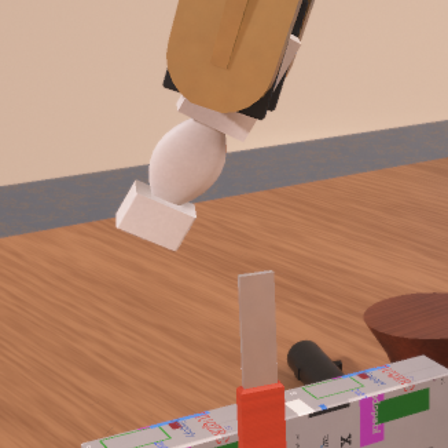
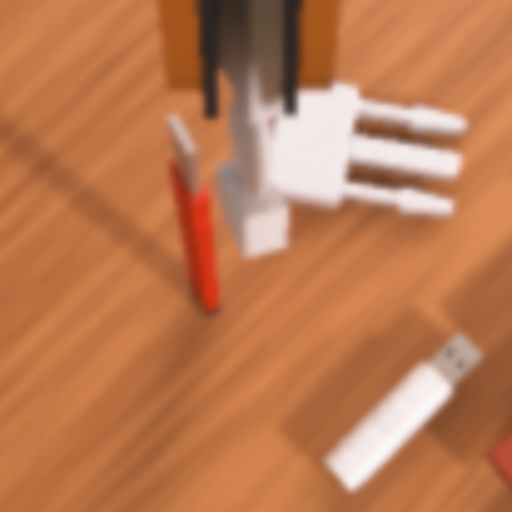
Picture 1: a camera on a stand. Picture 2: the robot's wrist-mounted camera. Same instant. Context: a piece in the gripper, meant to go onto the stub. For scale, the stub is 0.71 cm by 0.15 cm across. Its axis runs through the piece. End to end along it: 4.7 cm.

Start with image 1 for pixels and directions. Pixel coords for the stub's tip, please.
(255, 273)
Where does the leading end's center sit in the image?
(145, 233)
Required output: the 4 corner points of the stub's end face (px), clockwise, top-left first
(237, 274), (271, 270), (274, 272), (239, 276)
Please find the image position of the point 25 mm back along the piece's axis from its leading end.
(209, 124)
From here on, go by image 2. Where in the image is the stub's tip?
(181, 133)
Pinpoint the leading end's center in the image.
(251, 226)
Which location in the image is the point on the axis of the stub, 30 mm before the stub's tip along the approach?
(171, 63)
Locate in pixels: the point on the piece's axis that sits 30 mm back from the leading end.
(250, 62)
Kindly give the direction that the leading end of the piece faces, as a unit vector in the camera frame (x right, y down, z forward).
[-0.02, 0.75, 0.66]
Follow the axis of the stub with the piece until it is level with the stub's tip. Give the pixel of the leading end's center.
(251, 244)
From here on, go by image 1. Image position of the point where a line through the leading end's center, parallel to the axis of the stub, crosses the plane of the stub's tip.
(149, 289)
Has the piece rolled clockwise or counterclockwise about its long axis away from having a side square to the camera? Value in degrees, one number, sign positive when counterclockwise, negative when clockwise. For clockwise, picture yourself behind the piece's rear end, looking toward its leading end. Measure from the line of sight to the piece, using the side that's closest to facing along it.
13
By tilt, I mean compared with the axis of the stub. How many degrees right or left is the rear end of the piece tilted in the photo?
30° right.
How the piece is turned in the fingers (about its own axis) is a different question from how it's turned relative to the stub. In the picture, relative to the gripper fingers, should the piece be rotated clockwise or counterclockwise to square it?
It should be rotated clockwise.
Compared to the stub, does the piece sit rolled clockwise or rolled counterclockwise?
Clockwise
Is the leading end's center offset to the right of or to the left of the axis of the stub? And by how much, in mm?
Left, 20.5 mm
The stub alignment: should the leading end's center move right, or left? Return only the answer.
Right
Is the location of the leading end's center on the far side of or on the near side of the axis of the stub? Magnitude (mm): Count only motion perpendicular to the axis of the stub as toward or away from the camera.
Near side, 5.8 mm
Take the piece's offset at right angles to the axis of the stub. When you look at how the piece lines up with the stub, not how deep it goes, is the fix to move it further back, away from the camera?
Yes
